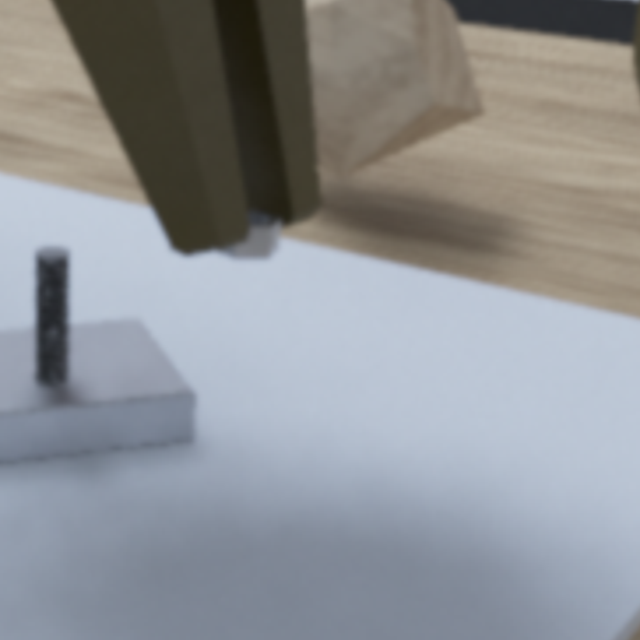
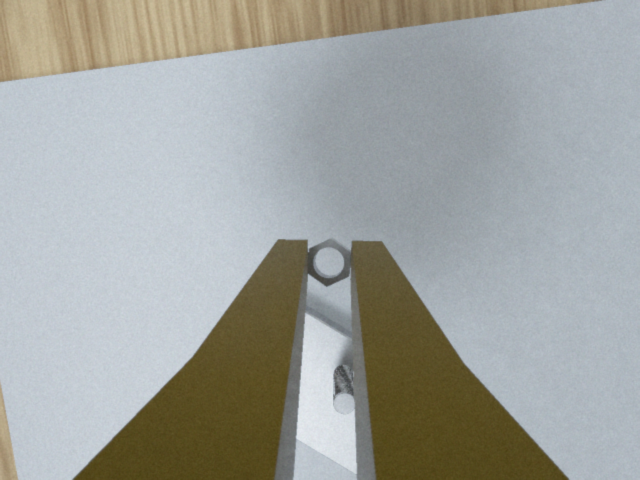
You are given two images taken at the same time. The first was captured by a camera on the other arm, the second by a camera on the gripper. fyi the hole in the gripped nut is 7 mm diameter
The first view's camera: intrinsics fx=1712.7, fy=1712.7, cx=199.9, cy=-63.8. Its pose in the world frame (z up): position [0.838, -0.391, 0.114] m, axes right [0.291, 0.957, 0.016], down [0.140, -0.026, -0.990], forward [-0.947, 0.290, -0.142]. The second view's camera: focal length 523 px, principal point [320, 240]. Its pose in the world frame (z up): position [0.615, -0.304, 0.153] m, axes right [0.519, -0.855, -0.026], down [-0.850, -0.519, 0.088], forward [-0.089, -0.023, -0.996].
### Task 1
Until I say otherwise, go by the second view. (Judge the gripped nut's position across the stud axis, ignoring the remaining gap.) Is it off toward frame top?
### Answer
Yes
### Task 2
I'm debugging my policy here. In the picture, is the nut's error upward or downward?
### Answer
Upward
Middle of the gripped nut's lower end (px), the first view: [243, 250]
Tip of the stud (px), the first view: [52, 250]
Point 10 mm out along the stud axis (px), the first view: [52, 192]
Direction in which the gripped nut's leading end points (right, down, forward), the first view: [-0.09, 0.99, 0.11]
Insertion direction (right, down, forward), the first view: [-0.02, 0.99, 0.14]
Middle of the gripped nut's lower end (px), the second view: [330, 260]
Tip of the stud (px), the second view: [344, 403]
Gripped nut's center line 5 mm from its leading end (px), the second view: [328, 262]
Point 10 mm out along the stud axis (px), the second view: [345, 420]
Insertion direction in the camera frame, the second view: [0.03, -0.09, 1.00]
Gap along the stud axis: 0.008 m
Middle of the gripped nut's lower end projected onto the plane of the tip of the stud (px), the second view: [330, 256]
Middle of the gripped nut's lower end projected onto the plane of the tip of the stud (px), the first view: [242, 302]
